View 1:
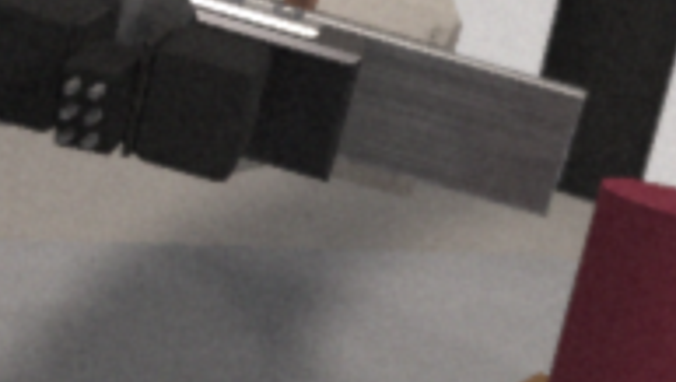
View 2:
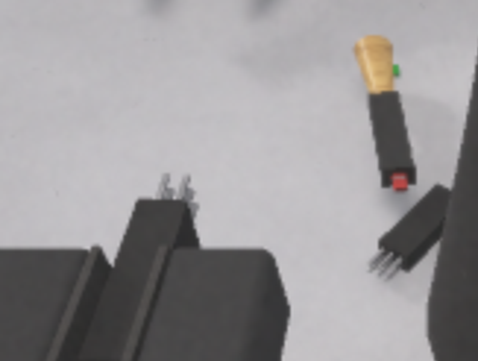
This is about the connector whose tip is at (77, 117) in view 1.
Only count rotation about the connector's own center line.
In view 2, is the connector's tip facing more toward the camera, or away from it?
away
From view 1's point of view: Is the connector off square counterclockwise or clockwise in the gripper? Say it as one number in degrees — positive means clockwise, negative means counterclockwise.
-4.2
